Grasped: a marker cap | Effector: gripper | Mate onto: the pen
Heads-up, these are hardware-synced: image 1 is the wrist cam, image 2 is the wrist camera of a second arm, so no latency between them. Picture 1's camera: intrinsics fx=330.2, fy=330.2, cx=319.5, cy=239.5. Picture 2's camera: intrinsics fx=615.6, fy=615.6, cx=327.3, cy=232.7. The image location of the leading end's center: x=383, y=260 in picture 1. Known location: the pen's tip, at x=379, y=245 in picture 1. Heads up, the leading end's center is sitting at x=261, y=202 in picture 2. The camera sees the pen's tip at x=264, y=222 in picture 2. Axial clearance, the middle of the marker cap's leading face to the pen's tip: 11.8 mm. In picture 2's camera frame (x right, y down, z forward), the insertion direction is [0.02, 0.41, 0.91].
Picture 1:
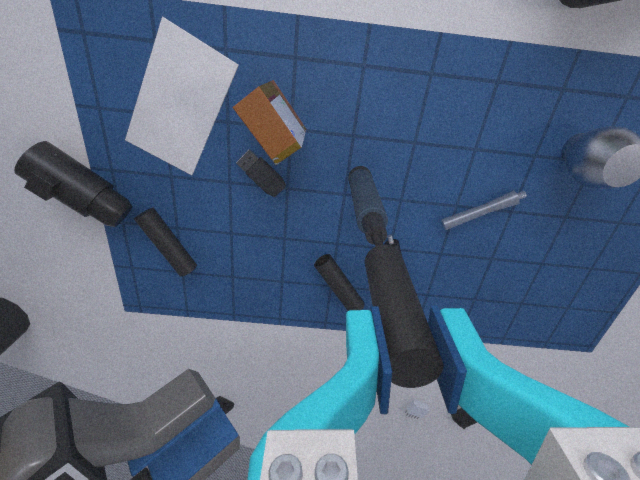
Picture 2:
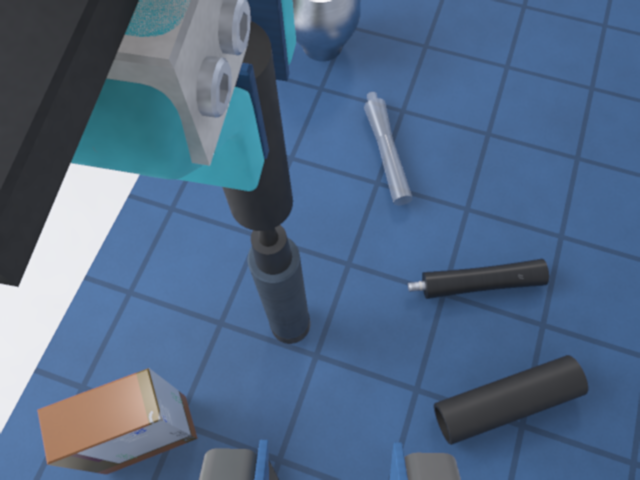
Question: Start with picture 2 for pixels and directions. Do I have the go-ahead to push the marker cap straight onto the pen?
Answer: Yes. It's lined up and straight, so guide it straight on.

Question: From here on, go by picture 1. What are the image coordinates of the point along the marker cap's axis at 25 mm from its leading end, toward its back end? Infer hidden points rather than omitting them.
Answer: x=393, y=297

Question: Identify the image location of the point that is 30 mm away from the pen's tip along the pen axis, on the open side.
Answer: x=390, y=285

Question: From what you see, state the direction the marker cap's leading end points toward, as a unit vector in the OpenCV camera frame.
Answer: [0.01, -0.48, 0.87]

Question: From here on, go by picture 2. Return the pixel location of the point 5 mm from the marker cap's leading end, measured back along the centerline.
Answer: x=259, y=193

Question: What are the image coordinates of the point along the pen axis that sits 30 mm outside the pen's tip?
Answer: x=250, y=165

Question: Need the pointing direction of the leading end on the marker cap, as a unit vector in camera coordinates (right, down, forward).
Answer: [0.02, 0.41, 0.91]

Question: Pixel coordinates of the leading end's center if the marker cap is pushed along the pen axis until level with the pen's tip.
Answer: x=266, y=222

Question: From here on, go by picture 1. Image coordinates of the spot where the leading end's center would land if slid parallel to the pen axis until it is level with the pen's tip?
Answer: x=379, y=246

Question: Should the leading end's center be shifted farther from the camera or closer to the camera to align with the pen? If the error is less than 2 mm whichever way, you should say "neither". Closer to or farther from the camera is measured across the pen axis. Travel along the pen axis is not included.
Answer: neither
